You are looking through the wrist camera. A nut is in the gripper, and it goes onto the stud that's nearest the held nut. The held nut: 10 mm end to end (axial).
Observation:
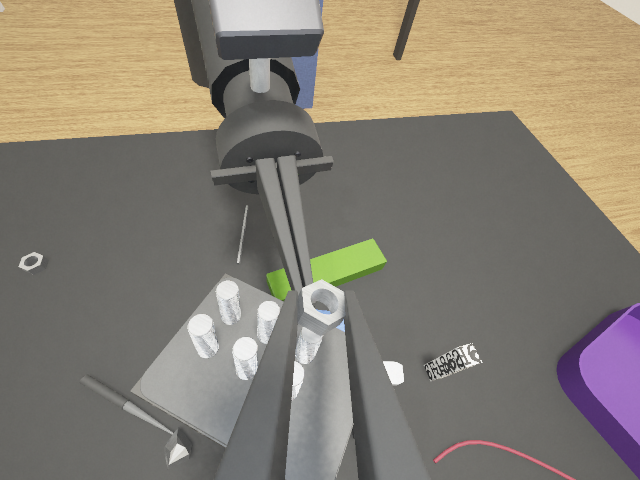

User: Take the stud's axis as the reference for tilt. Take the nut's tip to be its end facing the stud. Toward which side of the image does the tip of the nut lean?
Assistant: Left

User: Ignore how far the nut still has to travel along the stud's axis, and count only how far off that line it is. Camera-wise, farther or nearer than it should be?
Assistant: Nearer

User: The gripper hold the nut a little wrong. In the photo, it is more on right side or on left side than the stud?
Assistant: Left side

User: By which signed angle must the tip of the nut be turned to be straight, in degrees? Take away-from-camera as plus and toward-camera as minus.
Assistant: +7.0°

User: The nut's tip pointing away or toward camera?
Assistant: toward

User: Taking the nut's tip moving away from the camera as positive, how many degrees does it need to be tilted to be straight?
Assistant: 7.0°
